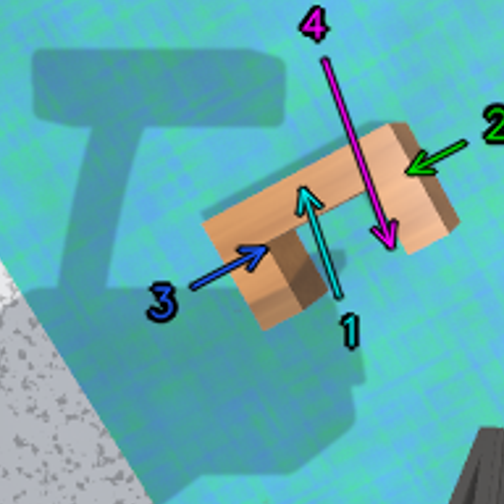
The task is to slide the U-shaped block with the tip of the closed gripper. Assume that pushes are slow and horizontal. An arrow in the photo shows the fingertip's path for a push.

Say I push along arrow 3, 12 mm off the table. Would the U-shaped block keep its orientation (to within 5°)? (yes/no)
yes

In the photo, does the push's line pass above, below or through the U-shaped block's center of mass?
Through it

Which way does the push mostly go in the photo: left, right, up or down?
right
